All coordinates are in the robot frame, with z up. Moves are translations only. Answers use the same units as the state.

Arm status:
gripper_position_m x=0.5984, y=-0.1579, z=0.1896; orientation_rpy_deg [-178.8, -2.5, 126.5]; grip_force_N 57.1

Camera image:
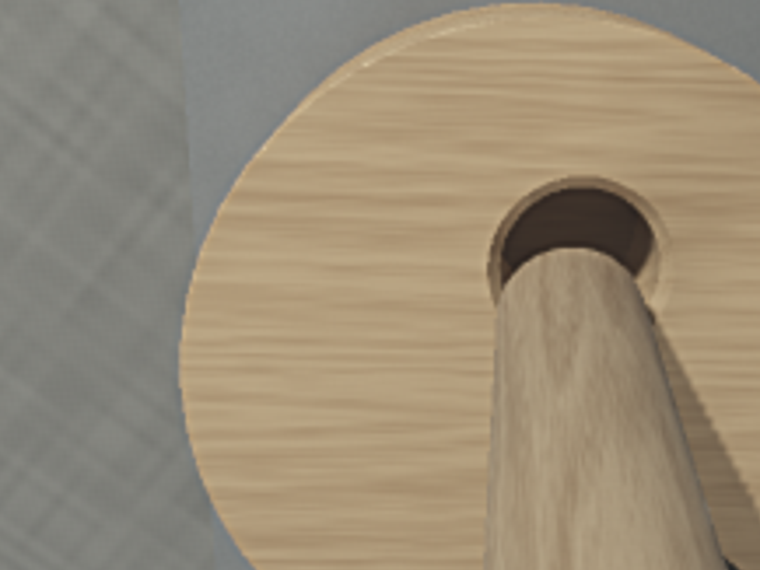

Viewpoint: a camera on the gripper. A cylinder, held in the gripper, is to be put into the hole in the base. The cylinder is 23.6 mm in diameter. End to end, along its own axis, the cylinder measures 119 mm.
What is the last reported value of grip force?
57.1 N

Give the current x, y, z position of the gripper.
x=0.5984, y=-0.1579, z=0.1896
